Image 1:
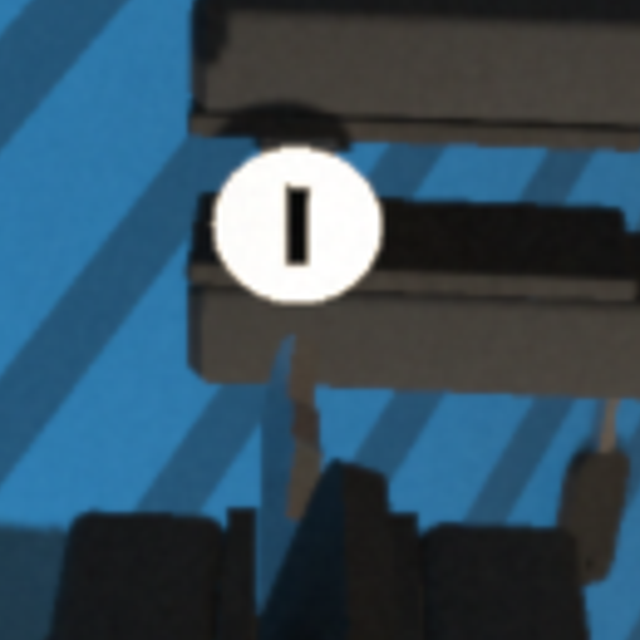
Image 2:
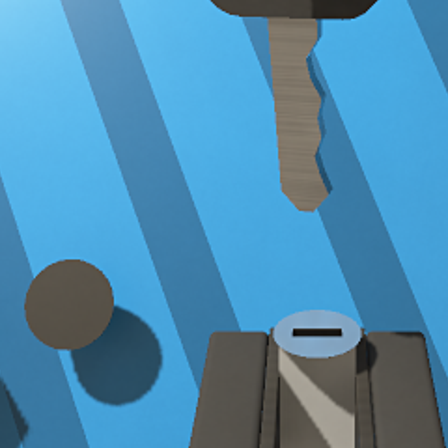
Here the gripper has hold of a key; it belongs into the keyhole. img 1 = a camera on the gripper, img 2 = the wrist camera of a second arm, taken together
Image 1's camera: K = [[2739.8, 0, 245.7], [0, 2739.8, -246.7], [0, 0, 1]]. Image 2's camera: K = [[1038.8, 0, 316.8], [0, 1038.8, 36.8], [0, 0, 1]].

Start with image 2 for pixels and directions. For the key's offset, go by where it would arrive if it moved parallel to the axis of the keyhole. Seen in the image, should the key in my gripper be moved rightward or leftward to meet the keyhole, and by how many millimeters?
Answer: Rightward, 1 mm
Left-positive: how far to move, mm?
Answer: -1 mm
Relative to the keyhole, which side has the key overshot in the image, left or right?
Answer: Left
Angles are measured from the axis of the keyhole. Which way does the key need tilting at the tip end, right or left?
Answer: Left
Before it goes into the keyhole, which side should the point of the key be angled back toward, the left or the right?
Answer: It should be angled back toward the left.
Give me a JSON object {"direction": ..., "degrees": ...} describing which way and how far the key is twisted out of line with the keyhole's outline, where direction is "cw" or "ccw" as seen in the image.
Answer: {"direction": "cw", "degrees": 18.8}
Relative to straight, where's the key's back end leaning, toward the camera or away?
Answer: It's leaning toward the camera.
